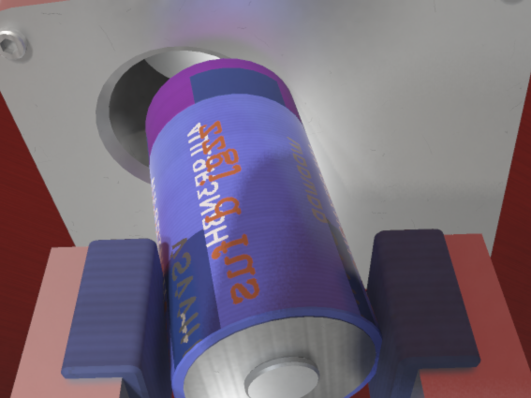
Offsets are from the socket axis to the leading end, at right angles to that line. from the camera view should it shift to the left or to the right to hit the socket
to the left
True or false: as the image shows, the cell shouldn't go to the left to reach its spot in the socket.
False
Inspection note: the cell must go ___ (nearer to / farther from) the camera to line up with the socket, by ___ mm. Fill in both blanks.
Farther from, 3.6 mm
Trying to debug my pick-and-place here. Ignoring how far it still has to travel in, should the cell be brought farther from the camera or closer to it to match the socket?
Farther
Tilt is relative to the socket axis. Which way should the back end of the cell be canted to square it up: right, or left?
It should be canted left.
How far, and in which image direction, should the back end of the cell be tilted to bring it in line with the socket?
9° to the left
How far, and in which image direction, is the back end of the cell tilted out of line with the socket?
9° to the right
